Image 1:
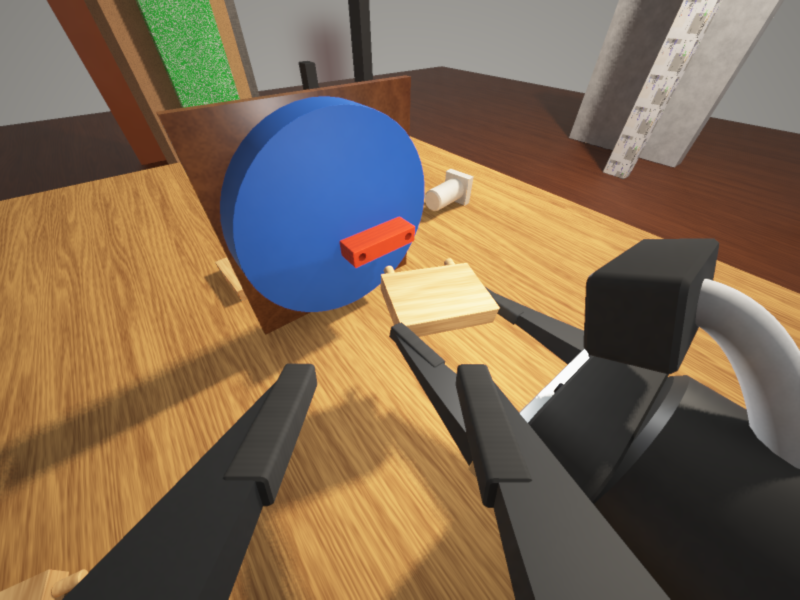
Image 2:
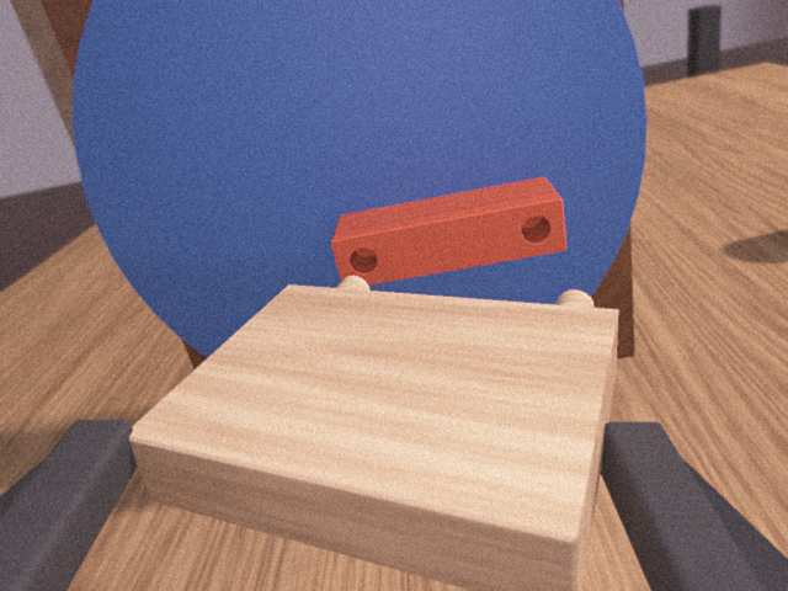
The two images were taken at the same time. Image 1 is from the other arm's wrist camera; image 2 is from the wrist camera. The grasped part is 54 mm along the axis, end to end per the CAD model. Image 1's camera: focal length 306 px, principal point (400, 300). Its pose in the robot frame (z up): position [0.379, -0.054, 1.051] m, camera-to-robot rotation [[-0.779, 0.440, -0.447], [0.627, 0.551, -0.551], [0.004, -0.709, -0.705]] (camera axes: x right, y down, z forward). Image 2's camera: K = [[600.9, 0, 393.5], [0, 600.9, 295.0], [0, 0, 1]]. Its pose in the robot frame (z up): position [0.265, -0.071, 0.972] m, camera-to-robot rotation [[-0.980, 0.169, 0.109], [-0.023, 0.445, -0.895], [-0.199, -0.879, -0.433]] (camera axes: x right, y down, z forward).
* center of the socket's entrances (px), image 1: (386, 246)
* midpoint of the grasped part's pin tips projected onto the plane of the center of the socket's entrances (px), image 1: (386, 241)
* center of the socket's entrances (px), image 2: (448, 246)
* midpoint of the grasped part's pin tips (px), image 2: (458, 295)
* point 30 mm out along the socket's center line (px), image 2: (457, 301)
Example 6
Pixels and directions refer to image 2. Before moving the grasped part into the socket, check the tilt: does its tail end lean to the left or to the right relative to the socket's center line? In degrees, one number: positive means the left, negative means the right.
22
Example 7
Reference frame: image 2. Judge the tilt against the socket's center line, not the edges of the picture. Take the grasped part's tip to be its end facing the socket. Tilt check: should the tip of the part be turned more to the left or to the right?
left
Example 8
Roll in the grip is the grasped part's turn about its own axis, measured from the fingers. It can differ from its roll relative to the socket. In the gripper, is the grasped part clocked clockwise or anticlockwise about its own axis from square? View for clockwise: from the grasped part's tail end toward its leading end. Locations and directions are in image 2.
anticlockwise
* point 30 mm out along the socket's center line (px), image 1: (412, 266)
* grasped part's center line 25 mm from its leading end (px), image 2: (410, 372)
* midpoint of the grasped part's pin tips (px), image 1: (418, 265)
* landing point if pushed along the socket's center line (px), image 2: (447, 229)
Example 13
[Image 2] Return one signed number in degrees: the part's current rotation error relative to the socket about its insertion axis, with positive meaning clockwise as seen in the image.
4
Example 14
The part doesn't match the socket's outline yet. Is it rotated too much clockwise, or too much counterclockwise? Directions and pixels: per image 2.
It's rotated too much clockwise.
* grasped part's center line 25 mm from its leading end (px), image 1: (431, 289)
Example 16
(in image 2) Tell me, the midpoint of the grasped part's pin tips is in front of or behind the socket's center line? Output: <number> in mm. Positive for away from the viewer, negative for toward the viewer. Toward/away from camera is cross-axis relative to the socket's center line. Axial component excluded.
-4
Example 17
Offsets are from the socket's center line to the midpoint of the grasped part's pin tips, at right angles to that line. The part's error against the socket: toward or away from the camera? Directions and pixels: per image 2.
Toward
